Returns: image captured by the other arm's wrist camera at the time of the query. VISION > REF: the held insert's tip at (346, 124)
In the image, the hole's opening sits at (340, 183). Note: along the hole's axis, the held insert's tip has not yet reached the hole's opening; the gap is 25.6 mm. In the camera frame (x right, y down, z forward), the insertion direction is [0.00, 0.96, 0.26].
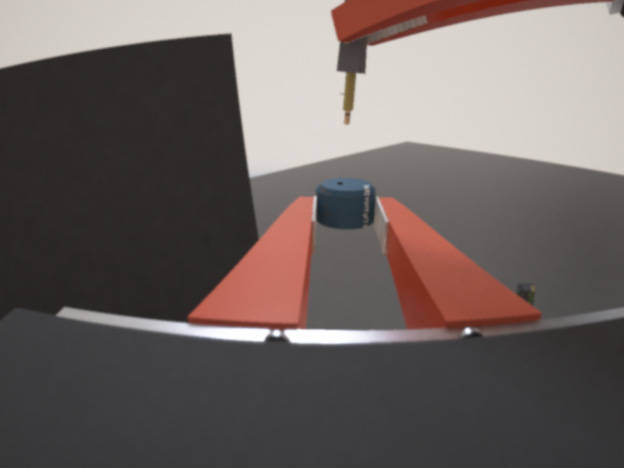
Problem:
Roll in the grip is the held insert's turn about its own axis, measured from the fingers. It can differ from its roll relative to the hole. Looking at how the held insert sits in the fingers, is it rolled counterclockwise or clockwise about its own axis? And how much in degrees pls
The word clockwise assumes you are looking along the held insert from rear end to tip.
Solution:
Hard to tell from this view: somewhere between 11 degrees clockwise and 44 degrees counterclockwise. A closer look or another angle would help.
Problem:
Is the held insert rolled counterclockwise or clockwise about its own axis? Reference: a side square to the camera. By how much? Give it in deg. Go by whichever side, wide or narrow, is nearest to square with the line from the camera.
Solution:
Can't tell exactly from this view: somewhere between 45 degrees clockwise and 10 degrees counterclockwise. A closer look or another angle would help.
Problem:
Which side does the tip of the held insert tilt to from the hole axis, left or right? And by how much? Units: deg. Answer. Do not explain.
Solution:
left, 4 degrees
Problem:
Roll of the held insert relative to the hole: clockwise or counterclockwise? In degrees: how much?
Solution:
Unclear from this view: probably between 26 degrees clockwise and 29 degrees counterclockwise. I'd look again from closer, or from another side.
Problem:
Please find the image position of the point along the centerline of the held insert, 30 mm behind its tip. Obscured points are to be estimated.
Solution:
(352, 52)
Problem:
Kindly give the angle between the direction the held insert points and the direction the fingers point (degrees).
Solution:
70 degrees
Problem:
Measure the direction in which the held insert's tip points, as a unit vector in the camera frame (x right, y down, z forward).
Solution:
[-0.08, 0.96, 0.27]
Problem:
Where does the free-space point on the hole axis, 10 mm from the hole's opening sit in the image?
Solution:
(340, 160)
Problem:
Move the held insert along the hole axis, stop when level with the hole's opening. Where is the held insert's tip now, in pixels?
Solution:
(345, 183)
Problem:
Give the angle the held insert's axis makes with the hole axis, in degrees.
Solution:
4 degrees
